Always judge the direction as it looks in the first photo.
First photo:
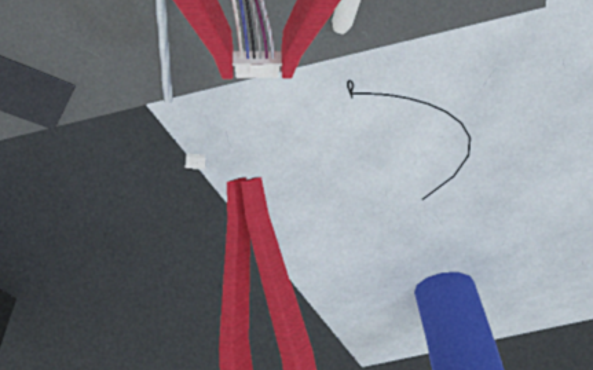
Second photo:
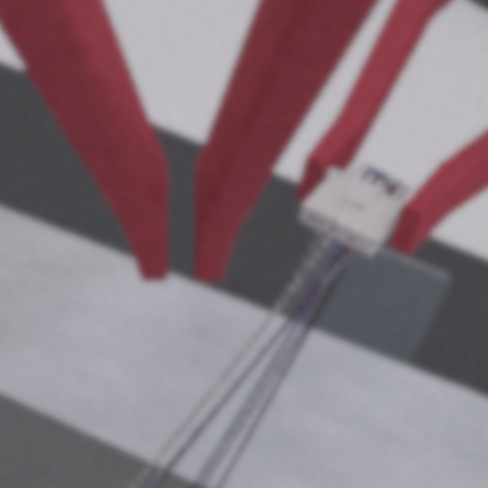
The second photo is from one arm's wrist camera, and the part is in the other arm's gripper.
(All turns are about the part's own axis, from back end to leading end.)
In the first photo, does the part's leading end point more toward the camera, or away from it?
away
